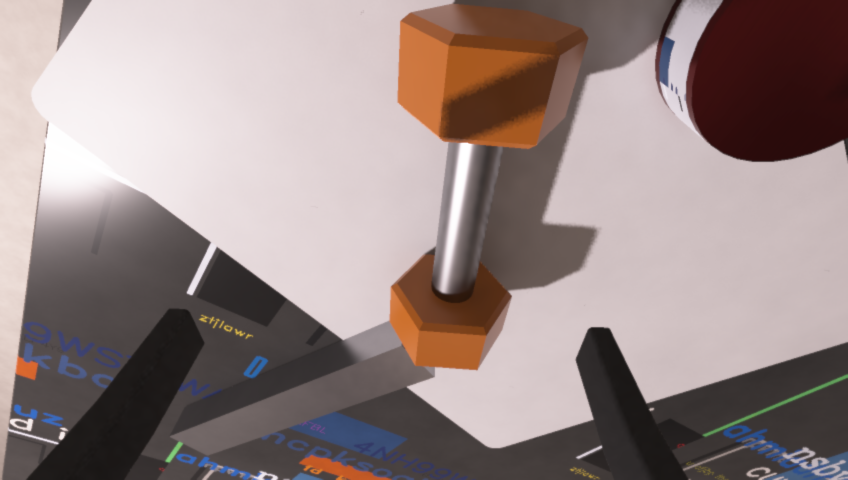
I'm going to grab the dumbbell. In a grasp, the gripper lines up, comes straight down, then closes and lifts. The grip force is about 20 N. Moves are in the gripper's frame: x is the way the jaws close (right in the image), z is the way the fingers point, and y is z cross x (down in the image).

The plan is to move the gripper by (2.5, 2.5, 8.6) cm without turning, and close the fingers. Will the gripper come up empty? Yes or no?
Yes

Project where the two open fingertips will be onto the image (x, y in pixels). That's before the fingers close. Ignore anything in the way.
(348, 223) and (571, 232)

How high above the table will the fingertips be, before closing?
4.0 cm

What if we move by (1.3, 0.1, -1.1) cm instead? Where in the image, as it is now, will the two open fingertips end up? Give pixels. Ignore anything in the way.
(230, 365) and (642, 384)

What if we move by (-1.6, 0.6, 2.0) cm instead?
(183, 288) and (510, 302)

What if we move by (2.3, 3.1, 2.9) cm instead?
(319, 325) and (601, 337)

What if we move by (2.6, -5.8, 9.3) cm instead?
(335, 27) and (626, 37)

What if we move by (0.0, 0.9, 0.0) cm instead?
(206, 347) and (573, 364)

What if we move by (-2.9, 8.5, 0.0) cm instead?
(192, 462) and (454, 475)

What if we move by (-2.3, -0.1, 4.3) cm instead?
(188, 228) and (485, 240)
